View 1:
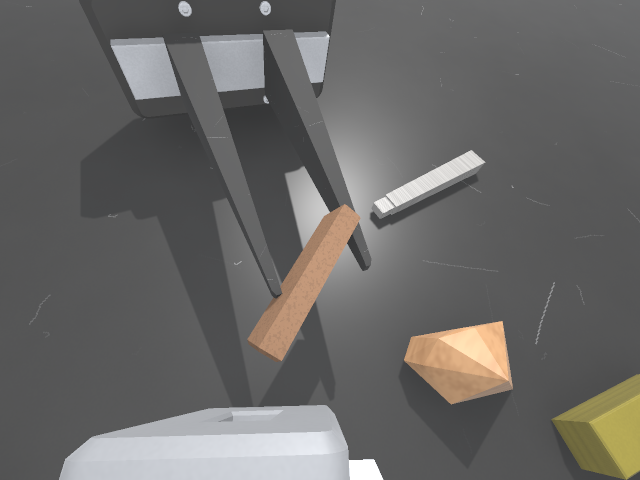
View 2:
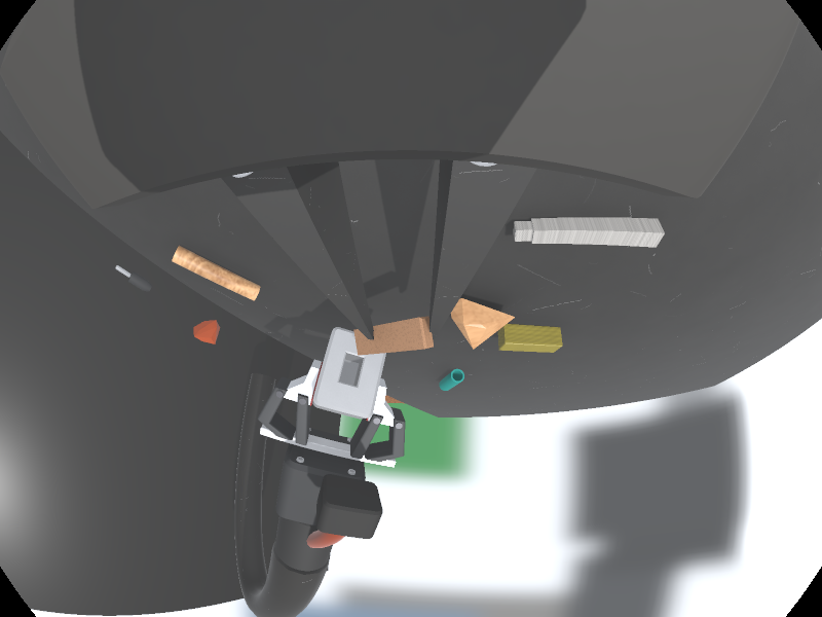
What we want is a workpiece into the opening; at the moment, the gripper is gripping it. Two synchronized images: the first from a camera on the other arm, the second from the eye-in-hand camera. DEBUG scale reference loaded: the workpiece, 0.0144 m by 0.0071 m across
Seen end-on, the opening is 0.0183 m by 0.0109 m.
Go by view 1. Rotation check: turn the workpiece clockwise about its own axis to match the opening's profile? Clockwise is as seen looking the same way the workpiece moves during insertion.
Yes

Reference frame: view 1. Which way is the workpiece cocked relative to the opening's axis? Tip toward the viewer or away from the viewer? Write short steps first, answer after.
If it were straight, the workpiece would be seen about 95° from end-on
It's seen about 89° from end-on
Its back end leans 95 - 89 = 6° toward the viewer, so its tip points away from the viewer
Final answer: Away

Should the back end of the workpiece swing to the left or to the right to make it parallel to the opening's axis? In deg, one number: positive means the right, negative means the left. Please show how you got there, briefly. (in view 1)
Tip at (261, 352)
30 mm back along its center line: (314, 262)
If it were straight, that would be at (267, 251)
The difference has a component of 46.0 px to the right
At about 3.16 px/mm, that's 46.0 / 3.16 = 14.6 mm
Its back end leans asin(14.6 / 30) = 29° that way, so its tip points to the left
Final answer: -29

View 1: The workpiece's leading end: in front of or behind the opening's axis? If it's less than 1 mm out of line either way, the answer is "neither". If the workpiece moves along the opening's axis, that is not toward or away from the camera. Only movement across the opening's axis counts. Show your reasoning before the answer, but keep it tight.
View 1: tip at (261, 352), opening at (247, 415)
View 2: tip at (359, 341), opening at (351, 369)
Let g be the gap along the axis, d the offset away from view 1's camera, and s the offset to the right in view 1
s ≈ 2.1 mm
In view 1 it looks 14.3 mm out along the axis: 1.0 g + 0.08 d = 14.3
In view 2 it looks 15.0 mm out along the axis: 0.23 g + 0.8 d + 0.56 s = 15.0
Solving: g = 13.2 mm, d = 13.5 mm
Final answer: Behind

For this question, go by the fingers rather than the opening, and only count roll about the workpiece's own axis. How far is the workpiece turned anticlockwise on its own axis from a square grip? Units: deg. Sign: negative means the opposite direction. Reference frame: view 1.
16

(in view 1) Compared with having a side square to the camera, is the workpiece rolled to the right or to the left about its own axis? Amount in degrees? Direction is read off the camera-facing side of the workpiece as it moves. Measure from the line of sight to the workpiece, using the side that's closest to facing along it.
Right, 17°
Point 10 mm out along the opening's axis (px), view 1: (251, 362)
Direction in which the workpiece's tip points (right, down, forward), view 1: [-0.48, 0.79, -0.39]
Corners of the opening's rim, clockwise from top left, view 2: (346, 352), (363, 357), (356, 386), (339, 381)
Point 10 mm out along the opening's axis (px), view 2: (354, 366)
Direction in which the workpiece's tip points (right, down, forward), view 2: [-0.74, 0.17, 0.65]
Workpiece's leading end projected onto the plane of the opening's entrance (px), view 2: (356, 347)
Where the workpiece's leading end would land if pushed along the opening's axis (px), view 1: (257, 409)
